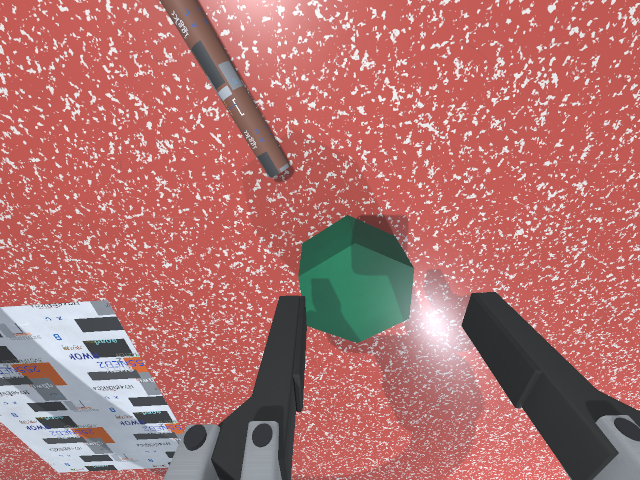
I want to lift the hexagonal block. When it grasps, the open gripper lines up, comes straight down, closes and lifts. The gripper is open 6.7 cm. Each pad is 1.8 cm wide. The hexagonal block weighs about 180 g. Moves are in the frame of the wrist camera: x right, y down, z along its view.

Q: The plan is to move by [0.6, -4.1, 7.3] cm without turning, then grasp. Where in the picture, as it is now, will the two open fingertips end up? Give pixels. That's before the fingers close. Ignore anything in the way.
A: [320, 225] and [416, 223]

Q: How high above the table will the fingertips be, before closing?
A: 1.1 cm

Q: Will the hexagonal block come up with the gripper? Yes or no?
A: No
